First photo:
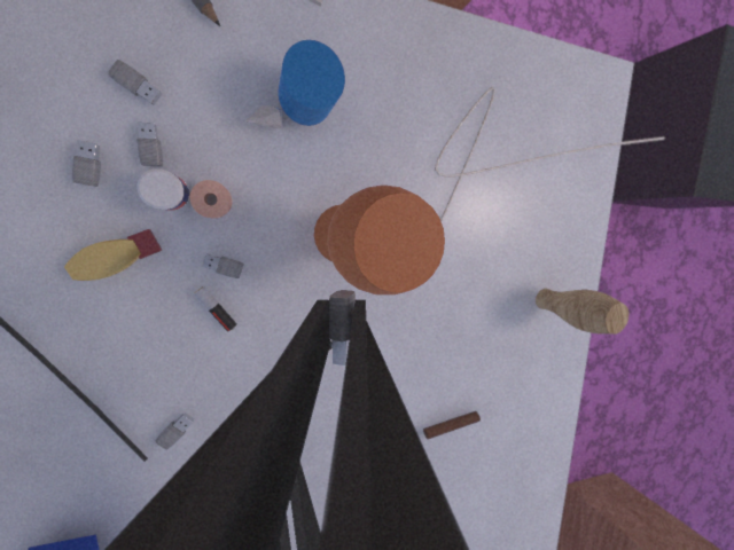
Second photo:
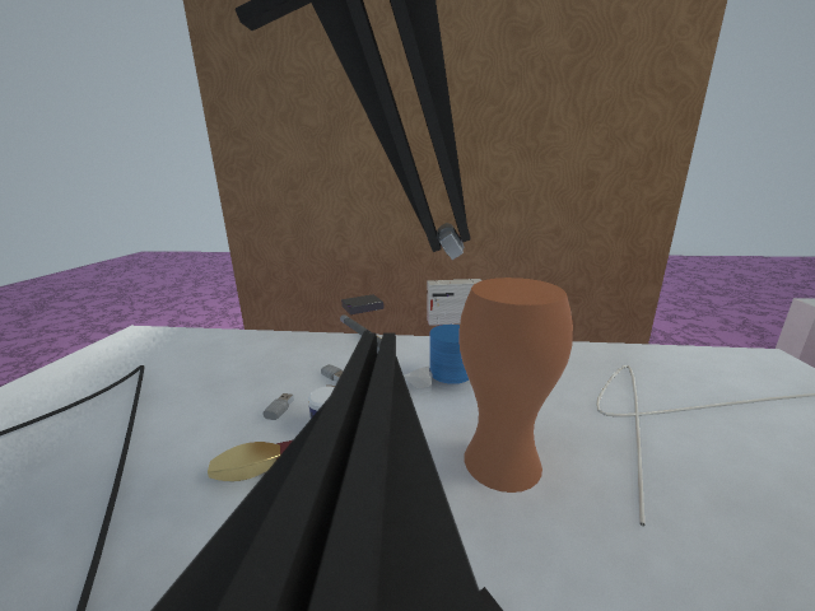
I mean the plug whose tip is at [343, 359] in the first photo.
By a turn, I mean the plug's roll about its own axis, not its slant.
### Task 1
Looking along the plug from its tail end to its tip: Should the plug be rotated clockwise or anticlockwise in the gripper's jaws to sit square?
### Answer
anticlockwise
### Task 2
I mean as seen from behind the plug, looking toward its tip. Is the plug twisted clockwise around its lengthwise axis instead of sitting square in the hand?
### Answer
yes
